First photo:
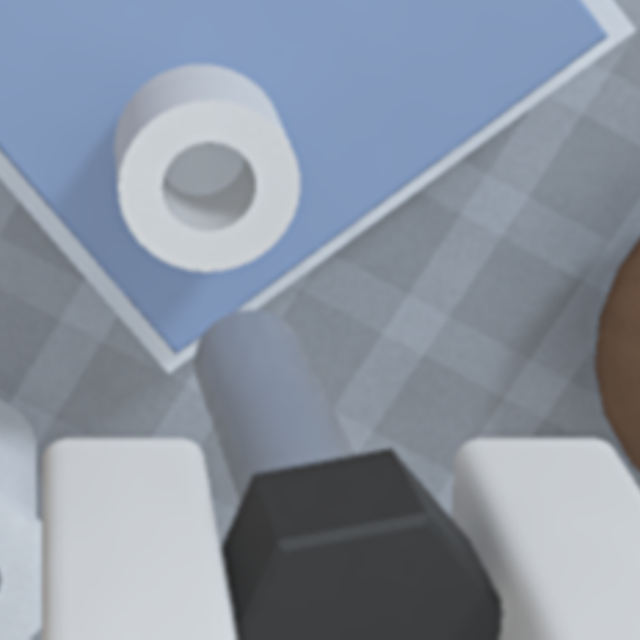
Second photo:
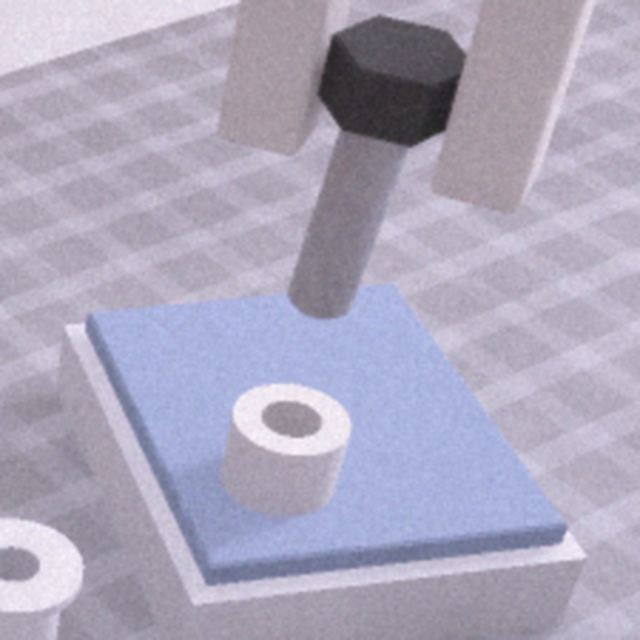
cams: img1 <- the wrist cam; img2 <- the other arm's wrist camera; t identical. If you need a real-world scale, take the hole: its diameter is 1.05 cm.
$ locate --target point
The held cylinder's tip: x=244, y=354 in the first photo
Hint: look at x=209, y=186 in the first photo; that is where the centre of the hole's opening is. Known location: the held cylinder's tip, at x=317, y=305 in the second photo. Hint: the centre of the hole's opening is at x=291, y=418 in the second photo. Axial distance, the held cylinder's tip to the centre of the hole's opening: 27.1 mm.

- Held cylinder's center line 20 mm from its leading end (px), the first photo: x=292, y=465
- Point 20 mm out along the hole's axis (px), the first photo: x=228, y=260
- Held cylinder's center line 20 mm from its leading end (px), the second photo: x=355, y=195
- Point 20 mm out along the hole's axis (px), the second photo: x=315, y=320
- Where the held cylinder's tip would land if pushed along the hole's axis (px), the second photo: x=284, y=440
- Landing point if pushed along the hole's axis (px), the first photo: x=216, y=241

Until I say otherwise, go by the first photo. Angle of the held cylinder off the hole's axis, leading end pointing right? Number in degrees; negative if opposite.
-4

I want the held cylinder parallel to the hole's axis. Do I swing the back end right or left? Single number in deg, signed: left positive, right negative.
4

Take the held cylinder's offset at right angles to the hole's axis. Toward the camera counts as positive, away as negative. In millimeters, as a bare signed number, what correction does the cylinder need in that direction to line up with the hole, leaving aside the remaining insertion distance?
6.5

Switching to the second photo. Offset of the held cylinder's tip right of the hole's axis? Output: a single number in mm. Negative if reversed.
-0.3
